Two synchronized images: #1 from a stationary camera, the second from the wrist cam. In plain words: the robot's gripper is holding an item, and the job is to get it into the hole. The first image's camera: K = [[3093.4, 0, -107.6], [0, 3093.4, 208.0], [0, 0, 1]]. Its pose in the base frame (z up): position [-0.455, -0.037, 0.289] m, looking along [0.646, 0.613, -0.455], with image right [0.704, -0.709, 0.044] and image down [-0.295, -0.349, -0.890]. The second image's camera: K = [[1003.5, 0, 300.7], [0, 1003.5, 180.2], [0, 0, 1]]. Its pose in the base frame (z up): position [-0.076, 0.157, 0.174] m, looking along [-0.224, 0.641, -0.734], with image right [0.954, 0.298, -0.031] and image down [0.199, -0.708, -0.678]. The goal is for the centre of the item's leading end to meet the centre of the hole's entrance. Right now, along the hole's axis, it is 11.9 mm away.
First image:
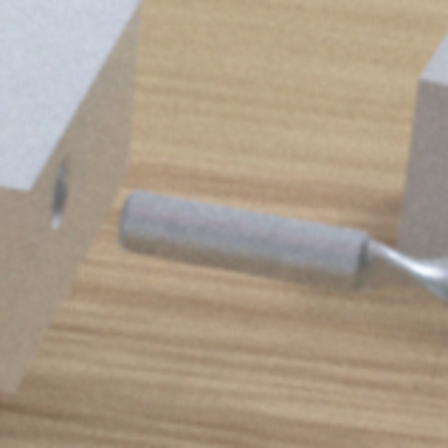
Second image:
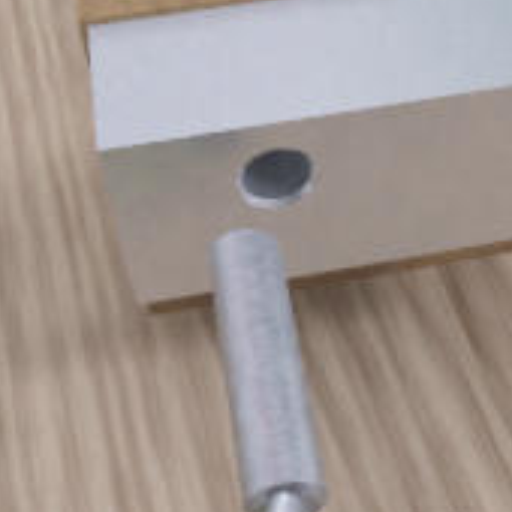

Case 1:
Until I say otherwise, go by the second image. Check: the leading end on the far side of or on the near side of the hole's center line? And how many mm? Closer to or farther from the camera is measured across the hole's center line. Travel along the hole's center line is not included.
1 mm to the near side
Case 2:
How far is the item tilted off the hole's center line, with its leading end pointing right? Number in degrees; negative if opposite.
1.4
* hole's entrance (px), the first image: (61, 190)
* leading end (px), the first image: (124, 219)
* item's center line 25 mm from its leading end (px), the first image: (279, 248)
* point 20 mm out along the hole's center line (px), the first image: (183, 210)
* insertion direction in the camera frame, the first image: [-0.96, -0.17, 0.23]
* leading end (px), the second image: (243, 247)
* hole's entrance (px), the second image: (277, 178)
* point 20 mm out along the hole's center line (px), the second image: (304, 285)
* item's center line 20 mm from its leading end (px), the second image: (263, 369)
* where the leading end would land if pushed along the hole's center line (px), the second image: (230, 185)
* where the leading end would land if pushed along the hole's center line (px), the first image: (51, 207)
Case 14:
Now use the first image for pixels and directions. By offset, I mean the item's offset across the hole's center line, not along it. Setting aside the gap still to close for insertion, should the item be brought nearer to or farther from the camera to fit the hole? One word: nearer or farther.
farther
